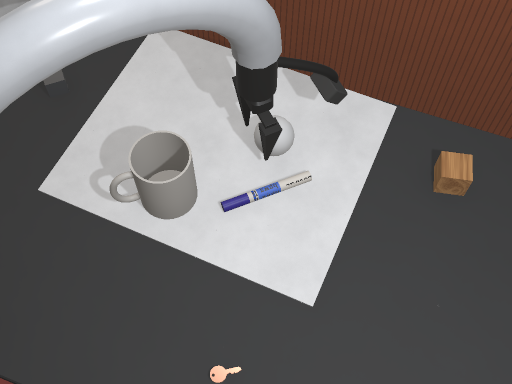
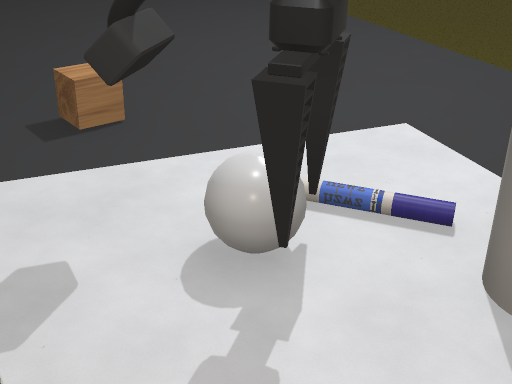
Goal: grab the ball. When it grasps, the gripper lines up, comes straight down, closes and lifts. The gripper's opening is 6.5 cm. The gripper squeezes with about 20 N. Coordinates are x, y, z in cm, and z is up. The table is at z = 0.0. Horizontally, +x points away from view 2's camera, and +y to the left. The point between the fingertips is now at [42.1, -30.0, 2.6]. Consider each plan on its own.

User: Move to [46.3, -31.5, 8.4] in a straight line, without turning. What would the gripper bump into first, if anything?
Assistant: Nothing

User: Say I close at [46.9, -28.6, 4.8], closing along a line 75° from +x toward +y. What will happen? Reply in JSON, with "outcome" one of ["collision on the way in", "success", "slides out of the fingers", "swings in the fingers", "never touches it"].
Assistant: {"outcome": "never touches it"}

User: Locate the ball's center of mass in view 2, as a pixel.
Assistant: [255, 201]

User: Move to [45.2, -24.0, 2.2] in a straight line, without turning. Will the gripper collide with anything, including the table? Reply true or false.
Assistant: true
